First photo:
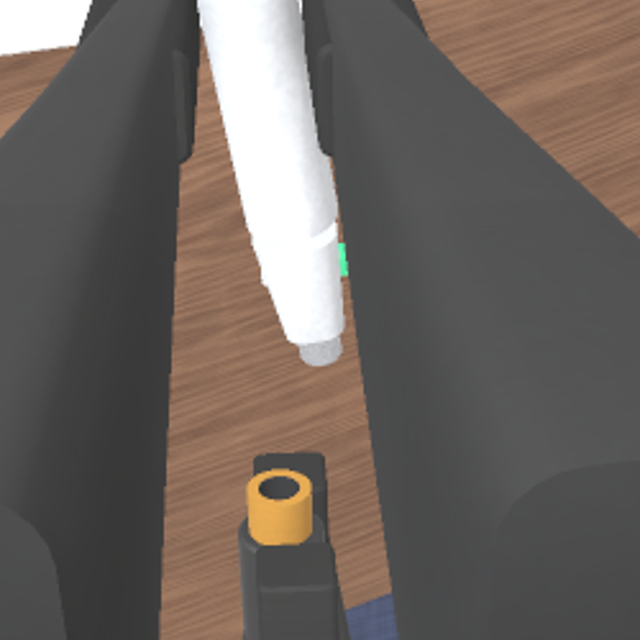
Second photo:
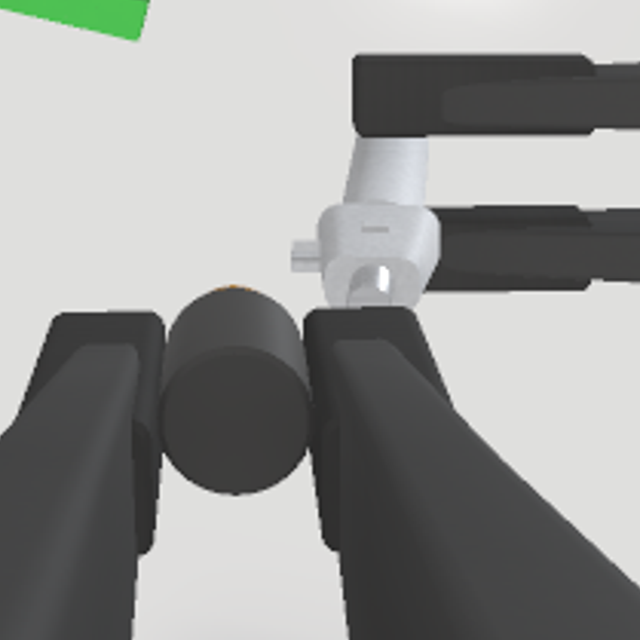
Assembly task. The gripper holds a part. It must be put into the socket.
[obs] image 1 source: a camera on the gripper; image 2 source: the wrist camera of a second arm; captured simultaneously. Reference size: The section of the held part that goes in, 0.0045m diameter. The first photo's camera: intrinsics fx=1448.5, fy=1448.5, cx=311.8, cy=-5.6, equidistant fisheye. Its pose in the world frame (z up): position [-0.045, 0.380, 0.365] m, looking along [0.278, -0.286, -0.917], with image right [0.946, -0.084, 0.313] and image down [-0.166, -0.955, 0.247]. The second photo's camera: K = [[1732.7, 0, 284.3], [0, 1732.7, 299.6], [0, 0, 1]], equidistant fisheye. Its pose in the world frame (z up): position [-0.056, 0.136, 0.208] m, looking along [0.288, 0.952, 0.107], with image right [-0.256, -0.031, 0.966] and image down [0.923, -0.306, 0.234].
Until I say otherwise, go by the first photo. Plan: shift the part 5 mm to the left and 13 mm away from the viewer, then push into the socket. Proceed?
Not yet. Tilt the part's tail end 8.4° to the right and 8.1° away from the viewer, pivoting on its tip. Then make that move, and slide it straight in.
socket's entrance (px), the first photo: [279, 487]
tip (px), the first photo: [321, 353]
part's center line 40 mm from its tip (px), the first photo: [252, 25]
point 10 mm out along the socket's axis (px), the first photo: [276, 422]
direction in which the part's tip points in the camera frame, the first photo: [0.17, 0.90, 0.41]
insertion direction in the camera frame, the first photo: [0.02, 0.96, 0.28]
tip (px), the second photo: [368, 306]
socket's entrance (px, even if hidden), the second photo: [234, 332]
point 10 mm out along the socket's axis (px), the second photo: [233, 302]
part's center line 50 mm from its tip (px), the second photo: [391, 150]
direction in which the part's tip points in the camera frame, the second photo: [-0.10, 0.39, -0.91]
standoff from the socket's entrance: 27 mm
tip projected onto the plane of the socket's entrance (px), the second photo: [394, 388]
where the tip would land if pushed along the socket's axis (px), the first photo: [326, 551]
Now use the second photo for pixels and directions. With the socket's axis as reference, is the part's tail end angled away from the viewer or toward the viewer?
toward
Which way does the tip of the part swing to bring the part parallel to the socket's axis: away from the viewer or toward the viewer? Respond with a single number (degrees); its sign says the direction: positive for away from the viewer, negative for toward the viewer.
-7.3
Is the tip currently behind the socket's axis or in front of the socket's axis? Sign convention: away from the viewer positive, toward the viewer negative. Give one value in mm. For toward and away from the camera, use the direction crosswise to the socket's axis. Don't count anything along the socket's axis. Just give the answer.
7
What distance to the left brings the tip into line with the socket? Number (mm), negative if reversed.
12
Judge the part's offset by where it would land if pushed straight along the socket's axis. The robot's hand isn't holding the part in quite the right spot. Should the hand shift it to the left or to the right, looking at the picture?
It should shift it to the left.
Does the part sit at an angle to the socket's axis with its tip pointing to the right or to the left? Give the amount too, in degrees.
left, 9.1°
